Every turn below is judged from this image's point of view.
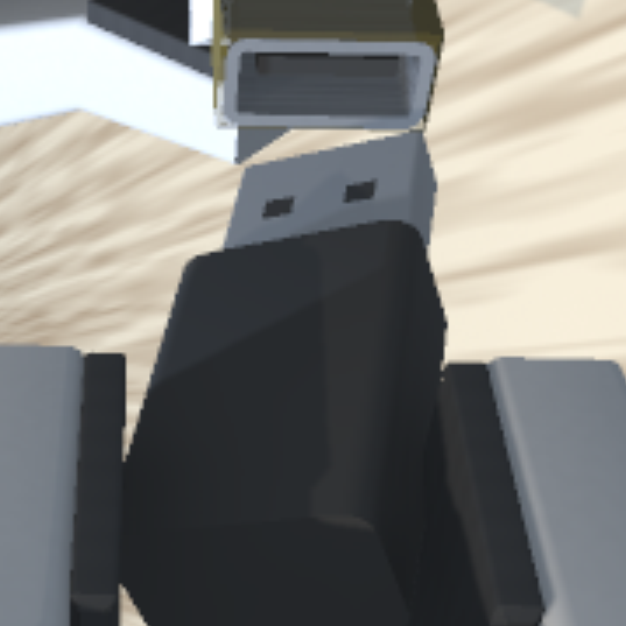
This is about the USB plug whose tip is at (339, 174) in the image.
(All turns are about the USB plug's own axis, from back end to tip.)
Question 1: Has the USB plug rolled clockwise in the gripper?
no
